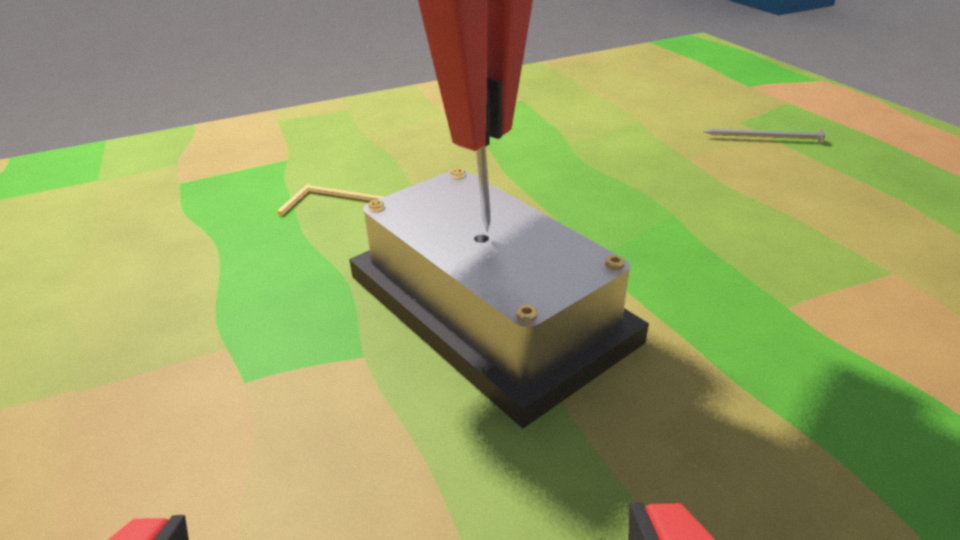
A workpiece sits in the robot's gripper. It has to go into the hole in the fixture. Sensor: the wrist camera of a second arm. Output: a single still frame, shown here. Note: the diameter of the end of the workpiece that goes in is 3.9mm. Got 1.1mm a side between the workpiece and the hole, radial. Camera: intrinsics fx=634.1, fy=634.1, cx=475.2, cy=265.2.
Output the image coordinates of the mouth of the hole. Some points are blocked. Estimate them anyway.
(481, 238)
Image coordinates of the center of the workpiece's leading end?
(487, 231)
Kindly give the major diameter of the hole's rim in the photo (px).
16
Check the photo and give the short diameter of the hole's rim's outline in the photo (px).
9
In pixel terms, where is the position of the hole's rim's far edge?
(481, 234)
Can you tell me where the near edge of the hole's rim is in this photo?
(481, 243)
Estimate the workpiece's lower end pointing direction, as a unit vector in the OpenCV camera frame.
[0.08, 0.79, 0.61]
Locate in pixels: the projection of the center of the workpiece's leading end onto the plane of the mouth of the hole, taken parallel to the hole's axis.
(487, 238)
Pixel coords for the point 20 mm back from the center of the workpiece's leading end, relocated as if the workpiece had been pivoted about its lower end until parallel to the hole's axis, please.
(486, 185)
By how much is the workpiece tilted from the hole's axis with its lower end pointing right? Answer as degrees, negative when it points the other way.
3
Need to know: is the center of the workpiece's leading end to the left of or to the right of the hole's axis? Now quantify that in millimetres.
2.3 mm right
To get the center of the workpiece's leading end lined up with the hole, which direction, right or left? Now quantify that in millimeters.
2.3 mm left
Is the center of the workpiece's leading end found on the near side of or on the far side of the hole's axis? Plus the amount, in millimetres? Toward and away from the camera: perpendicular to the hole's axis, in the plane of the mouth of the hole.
0.2 mm to the near side
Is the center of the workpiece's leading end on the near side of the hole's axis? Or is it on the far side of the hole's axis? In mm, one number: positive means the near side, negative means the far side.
0.2
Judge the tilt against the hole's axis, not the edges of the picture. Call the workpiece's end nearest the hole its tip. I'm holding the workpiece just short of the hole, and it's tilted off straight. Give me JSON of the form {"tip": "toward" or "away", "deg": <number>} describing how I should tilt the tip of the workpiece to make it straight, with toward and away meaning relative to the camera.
{"tip": "toward", "deg": 2}
